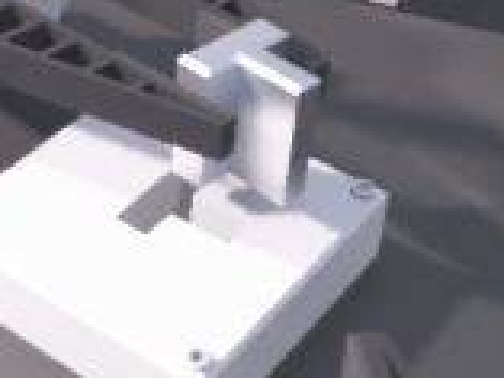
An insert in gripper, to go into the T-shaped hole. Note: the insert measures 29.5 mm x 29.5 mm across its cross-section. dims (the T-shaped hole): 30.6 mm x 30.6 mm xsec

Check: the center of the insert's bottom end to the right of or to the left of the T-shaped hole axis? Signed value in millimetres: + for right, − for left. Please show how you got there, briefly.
Leading end at [250, 177], T-shaped hole at [192, 210]
Gap along the axis ≈ 8.0 mm
Pushed straight in, it lands at [248, 199]
Its miss has a component of 55.6 px right
Scale that way ≈ 3.71 px/mm
Offset = 55.6 / 3.71 = 15.0 mm
=> +15.0

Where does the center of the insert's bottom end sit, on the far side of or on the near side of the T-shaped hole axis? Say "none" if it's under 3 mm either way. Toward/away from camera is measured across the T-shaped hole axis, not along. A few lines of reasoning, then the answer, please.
Leading end at [250, 177], T-shaped hole at [192, 210]
Gap along the axis ≈ 8.0 mm
Pushed straight in, it lands at [248, 199]
Its miss has a component of 13.9 px to the far side
Scale that way ≈ 2.46 px/mm
Offset = 13.9 / 2.46 = 5.7 mm
=> Far side

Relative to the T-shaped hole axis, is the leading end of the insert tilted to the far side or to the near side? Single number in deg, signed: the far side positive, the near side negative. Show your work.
If it were straight, the insert would be seen about 50° from end-on
It's seen about 52° from end-on
Its upper end leans 52 - 50 = 2° to the far side, so its leading end points to the near side
=> -2

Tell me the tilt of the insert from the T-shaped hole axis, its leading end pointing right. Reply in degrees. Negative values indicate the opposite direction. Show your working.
Leading end at [250, 177]
30 mm back along its center line: [260, 81]
If it were straight, that would be at [257, 84]
The difference has a component of 3.2 px right
At about 4.09 px/mm, that's 3.2 / 4.09 = 0.8 mm
Its upper end leans asin(0.8 / 30) = 2° that way, so its leading end points left
=> -2

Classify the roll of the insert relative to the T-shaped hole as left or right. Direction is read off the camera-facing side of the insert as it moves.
Left

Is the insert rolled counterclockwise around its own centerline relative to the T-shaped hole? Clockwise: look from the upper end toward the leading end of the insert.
No
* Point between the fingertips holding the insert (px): [276, 109]
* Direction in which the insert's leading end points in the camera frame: [0.01, 0.74, 0.67]
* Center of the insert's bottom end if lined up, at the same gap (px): [192, 188]
